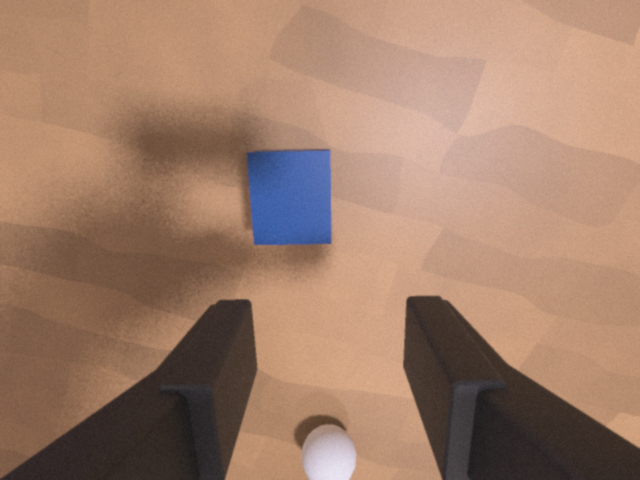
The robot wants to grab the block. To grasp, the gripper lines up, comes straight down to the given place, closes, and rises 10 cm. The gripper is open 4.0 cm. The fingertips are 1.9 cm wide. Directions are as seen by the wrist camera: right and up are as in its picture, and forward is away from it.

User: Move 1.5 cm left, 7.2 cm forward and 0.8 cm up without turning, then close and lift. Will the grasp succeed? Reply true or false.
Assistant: false
